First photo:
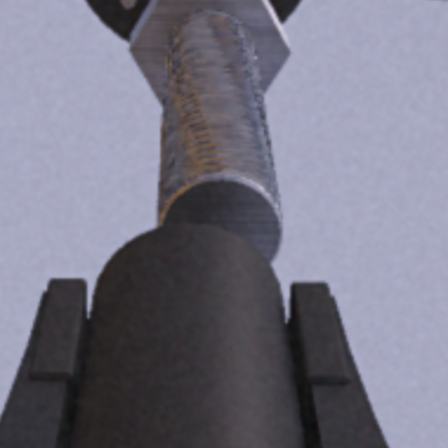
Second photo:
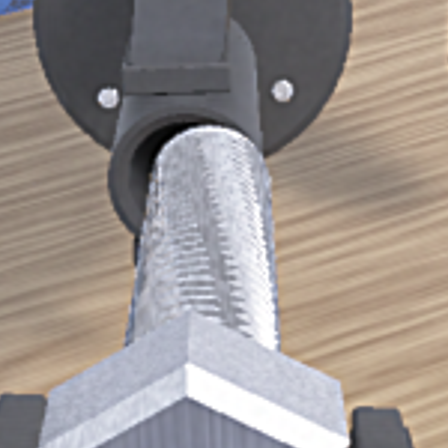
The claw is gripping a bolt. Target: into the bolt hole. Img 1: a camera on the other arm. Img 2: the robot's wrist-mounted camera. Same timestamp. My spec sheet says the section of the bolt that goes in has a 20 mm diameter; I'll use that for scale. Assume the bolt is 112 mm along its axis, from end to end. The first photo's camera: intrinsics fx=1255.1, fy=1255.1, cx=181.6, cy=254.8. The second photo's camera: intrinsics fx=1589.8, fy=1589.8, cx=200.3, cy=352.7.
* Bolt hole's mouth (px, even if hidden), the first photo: x=187, y=310
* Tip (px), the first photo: x=220, y=234
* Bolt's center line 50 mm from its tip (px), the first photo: x=214, y=123
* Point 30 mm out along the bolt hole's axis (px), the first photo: x=187, y=222
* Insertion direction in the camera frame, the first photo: [0.00, 0.44, -0.90]
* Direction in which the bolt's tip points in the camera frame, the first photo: [0.00, 0.43, -0.90]
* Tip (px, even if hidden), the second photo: x=210, y=182
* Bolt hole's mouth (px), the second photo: x=185, y=181
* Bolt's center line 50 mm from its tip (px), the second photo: x=205, y=298
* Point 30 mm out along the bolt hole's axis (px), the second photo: x=181, y=241
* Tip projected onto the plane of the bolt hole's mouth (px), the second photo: x=210, y=153
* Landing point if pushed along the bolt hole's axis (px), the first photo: x=223, y=282

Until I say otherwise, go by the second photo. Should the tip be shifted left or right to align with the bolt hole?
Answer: Left

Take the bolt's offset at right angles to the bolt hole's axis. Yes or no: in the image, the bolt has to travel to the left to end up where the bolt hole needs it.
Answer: Yes

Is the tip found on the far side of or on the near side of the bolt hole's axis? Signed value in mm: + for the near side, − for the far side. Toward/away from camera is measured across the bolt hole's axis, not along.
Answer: 5

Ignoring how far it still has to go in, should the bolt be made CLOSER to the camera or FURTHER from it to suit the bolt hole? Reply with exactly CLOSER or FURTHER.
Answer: FURTHER

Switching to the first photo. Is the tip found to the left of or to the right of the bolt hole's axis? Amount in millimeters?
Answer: Right, 5 mm
